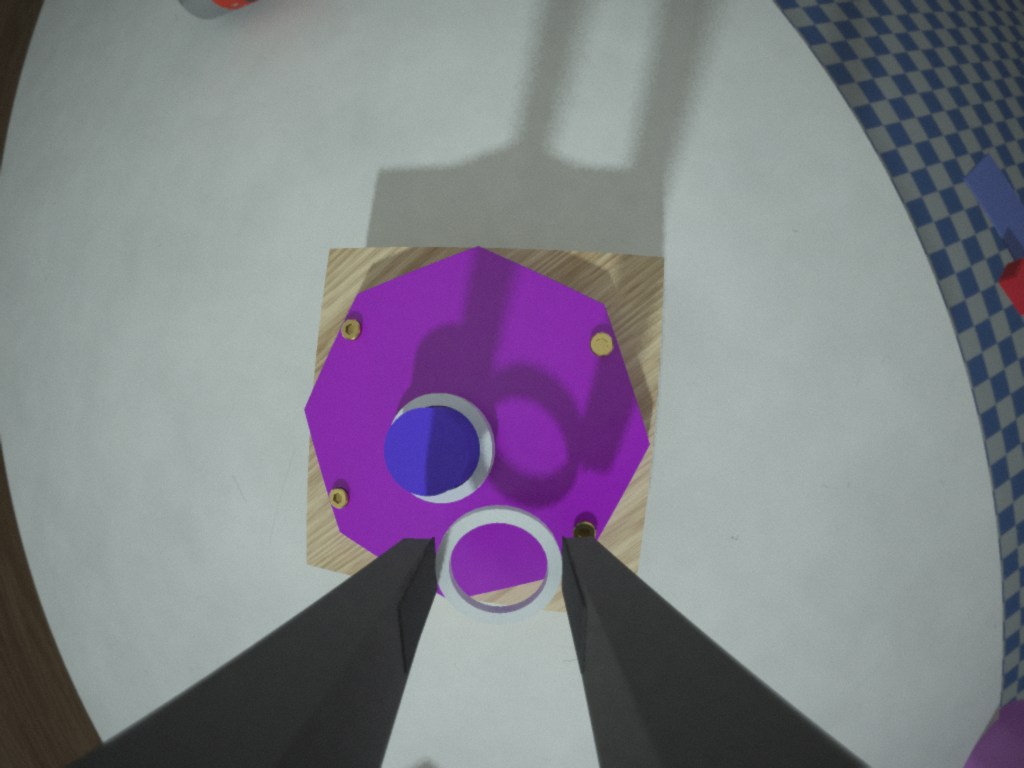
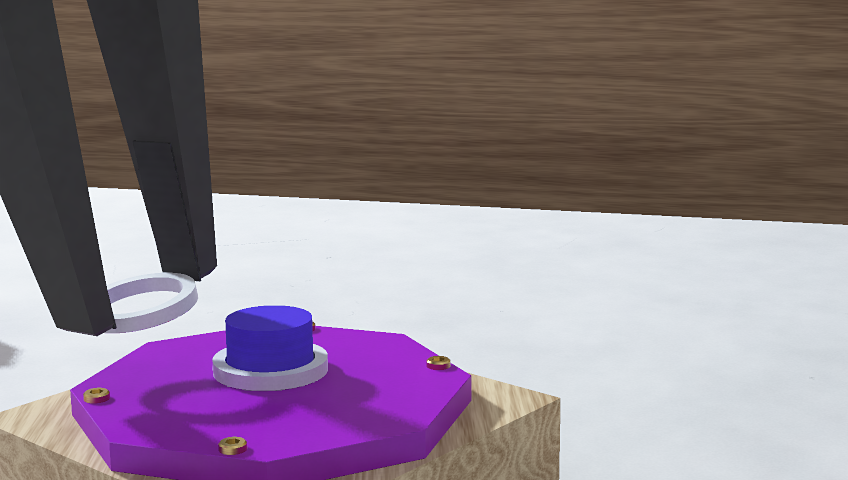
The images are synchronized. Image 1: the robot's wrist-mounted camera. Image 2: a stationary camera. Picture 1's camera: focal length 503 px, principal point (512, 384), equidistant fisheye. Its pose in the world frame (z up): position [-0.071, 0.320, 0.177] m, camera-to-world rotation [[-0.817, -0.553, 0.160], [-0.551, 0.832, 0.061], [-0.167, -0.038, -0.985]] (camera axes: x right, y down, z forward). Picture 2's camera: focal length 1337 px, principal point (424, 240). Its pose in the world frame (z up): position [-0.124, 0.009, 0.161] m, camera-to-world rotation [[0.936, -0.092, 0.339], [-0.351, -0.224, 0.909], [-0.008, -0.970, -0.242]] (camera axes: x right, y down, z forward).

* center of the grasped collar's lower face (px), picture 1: (499, 563)
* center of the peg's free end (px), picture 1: (424, 452)
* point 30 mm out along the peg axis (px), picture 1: (377, 465)
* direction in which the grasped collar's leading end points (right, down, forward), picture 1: [0.00, -0.01, 1.00]
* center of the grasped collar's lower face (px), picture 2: (140, 309)
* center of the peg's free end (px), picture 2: (268, 317)
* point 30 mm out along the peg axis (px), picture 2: (264, 212)
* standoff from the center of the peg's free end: 2.8 mm
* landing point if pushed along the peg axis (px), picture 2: (141, 319)
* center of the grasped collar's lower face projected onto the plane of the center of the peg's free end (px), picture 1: (501, 560)

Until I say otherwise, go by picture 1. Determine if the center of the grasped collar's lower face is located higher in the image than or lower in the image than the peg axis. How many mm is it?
lower, 28.5 mm

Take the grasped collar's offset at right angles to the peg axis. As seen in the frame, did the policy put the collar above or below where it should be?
Below

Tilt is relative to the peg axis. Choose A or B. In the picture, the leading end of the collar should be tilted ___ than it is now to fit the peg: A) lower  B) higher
A

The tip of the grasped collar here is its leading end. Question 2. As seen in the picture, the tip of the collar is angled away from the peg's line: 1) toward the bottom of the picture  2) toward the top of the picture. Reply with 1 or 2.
2

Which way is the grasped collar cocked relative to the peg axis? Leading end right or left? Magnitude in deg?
left, 9 degrees

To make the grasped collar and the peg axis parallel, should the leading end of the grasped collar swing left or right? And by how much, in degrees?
right, 9 degrees
